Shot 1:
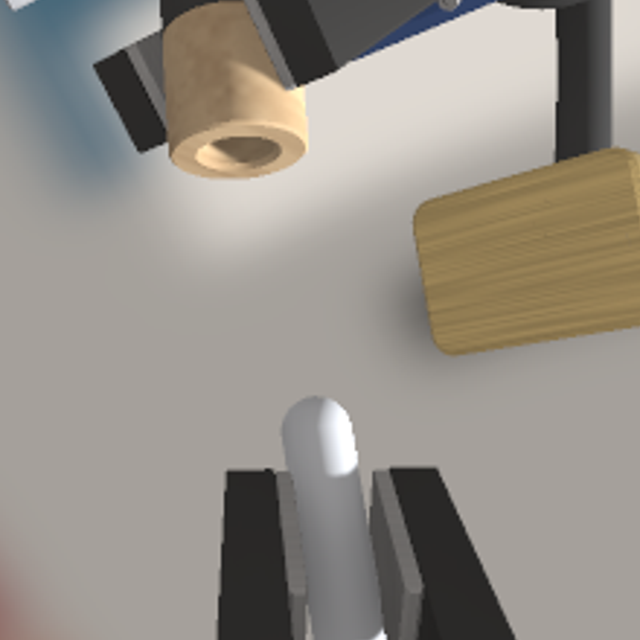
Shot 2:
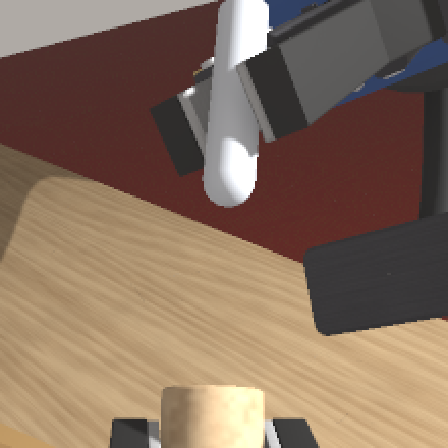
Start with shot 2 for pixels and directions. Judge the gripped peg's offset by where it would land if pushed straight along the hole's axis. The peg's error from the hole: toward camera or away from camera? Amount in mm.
Toward camera, 9 mm.
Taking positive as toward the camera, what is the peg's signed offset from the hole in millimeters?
+9 mm
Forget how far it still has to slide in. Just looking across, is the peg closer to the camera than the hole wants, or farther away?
closer
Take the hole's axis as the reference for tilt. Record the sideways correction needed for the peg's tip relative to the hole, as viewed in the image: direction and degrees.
Right, 4°
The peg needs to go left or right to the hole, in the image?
Left
